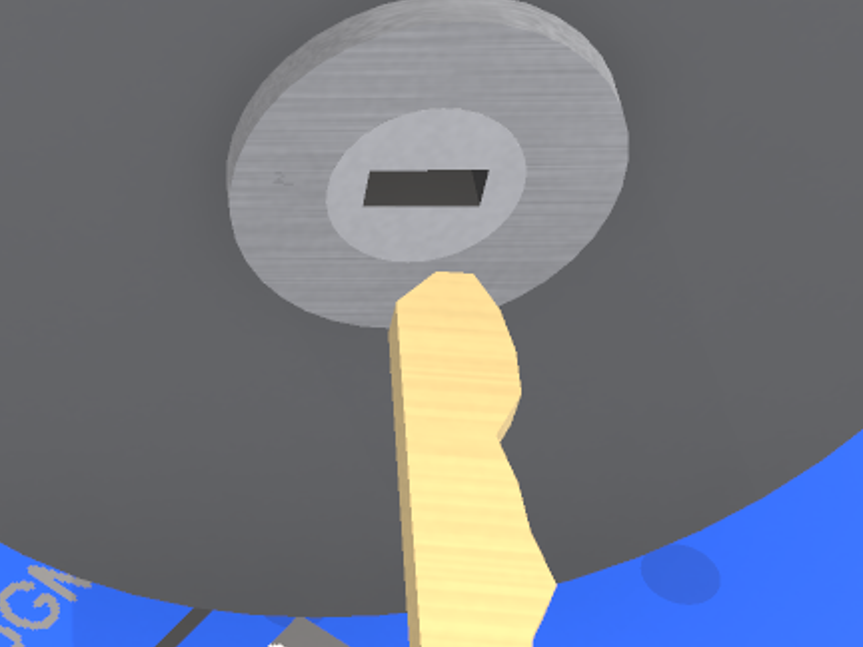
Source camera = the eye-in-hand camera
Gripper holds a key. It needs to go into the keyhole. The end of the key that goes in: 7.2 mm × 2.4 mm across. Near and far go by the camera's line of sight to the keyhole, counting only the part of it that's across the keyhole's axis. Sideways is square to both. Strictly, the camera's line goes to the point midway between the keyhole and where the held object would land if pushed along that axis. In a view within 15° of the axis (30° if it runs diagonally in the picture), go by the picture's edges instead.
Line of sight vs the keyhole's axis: 42 degrees

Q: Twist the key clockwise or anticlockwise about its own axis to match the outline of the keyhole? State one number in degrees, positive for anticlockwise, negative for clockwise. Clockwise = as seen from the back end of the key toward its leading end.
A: +2

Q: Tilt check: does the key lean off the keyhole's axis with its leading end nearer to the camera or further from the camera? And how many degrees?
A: 4 degrees further

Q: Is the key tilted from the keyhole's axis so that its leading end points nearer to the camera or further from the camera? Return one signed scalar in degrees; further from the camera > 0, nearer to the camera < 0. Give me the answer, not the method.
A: +4
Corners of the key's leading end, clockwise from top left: [436, 271], [473, 273], [464, 304], [428, 302]

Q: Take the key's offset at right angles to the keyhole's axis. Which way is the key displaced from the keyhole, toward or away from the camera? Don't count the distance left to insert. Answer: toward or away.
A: toward

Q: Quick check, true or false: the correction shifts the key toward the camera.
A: False
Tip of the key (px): [450, 288]
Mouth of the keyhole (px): [425, 188]
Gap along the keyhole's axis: 15.5 mm
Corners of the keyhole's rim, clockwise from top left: [369, 170], [489, 169], [479, 206], [362, 206]
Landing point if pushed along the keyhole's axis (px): [417, 122]
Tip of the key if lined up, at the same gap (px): [457, 352]

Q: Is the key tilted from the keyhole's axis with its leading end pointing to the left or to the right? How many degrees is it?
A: 3 degrees right

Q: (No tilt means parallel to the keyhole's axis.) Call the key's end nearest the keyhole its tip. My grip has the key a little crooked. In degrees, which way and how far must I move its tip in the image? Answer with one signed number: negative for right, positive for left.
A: 3°
